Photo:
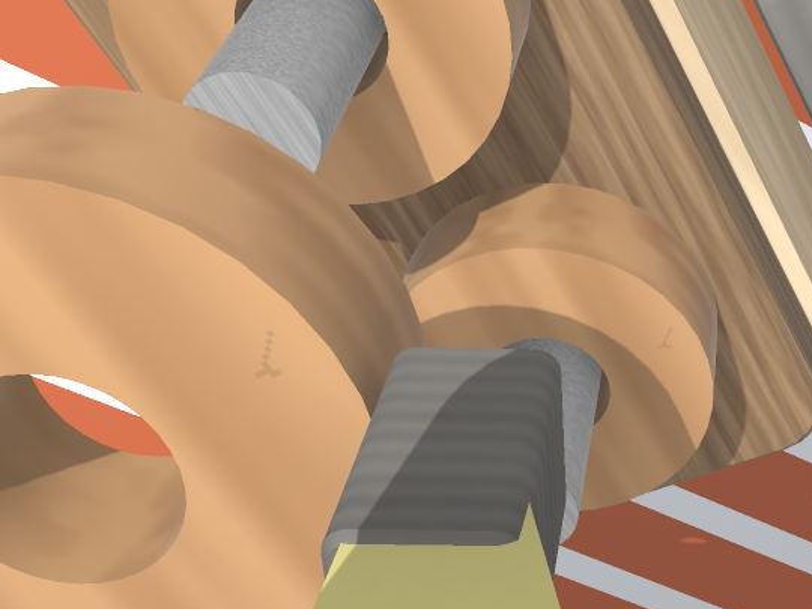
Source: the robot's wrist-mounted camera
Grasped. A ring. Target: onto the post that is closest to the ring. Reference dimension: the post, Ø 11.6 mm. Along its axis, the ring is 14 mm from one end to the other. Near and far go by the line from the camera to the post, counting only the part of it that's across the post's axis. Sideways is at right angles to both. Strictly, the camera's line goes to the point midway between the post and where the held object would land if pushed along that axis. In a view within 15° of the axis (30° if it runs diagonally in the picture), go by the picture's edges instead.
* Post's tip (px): (250, 135)
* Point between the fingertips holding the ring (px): (78, 424)
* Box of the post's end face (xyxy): [179, 71, 321, 195]
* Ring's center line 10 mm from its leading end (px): (81, 447)
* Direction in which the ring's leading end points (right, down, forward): [-0.03, -0.51, 0.86]
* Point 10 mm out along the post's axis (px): (214, 197)
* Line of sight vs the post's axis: 34°
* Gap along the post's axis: 34 mm
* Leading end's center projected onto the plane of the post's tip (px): (280, 117)
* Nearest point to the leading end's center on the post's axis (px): (103, 384)
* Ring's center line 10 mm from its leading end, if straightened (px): (80, 465)
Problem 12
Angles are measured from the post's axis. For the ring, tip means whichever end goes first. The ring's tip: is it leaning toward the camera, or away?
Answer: away
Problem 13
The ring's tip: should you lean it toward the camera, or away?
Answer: toward
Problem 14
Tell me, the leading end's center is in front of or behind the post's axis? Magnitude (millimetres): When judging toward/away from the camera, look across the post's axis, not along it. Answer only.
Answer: In front, 3 mm
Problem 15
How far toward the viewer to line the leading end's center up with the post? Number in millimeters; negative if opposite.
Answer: -3
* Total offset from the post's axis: 3 mm
